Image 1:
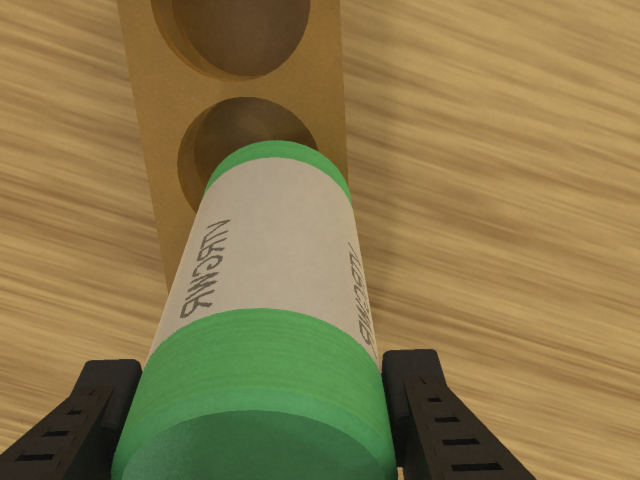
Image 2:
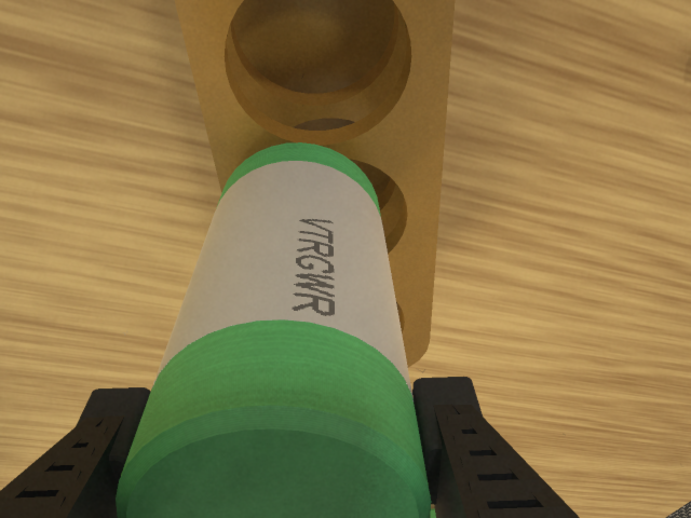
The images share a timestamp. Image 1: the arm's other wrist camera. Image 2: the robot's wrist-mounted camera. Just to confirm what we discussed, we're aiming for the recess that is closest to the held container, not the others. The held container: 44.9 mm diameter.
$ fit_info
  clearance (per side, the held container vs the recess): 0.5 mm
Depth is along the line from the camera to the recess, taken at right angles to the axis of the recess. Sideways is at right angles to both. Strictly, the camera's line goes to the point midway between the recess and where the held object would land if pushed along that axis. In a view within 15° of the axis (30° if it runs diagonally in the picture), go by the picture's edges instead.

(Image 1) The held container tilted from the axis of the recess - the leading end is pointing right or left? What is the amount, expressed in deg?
8° left

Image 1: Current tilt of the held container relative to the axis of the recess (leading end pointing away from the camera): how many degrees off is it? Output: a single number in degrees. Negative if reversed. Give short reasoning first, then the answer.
Leading end at (278, 207)
50 mm back along its center line: (270, 309)
If it were straight, that would be at (257, 271)
The difference has a component of 31.5 px away from the camera
At about 4.04 px/mm, that's 31.5 / 4.04 = 7.8 mm
Its tail end leans asin(7.8 / 50) = 9° that way, so its leading end points towards the camera
=> -9

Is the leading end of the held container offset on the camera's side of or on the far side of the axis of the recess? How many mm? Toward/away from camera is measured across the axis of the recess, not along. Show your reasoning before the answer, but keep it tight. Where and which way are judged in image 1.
Image 1: leading end at (278, 207), recess at (249, 171)
Image 2: leading end at (300, 215), recess at (332, 221)
Let g be the gap along the axis, d the offset away from image 1's camera, and s the offset to the right in image 1
s ≈ 12.8 mm
In image 1 it looks 4.3 mm out along the axis: 0.27 g + 0.95 d - 0.13 s = 4.3
In image 2 it looks -2.6 mm out along the axis: 0.63 g - 0.67 d - 0.39 s = -2.6
Solving: g = 8.0 mm, d = 4.0 mm
=> 4.0 mm to the far side
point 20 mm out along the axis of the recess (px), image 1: (239, 187)
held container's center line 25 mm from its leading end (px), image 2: (296, 262)
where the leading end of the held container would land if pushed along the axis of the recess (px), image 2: (299, 198)
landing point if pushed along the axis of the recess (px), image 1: (280, 199)

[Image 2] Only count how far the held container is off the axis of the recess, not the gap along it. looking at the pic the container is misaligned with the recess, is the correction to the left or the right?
to the right

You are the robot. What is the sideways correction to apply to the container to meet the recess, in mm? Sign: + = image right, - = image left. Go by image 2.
+9.4 mm
